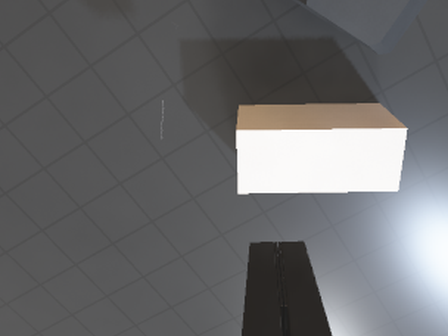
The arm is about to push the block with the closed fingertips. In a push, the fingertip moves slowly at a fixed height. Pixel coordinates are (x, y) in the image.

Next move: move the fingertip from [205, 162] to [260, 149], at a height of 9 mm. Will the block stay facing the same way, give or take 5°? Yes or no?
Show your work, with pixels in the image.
In the image, it goes mostly right.
The center of mass is at [313, 145]. Projected to the push's height, it's at [310, 138].
The push's line passes through the center of mass.
Pushing right, through the center of mass, slides it with almost no turn.
Answer: Yes
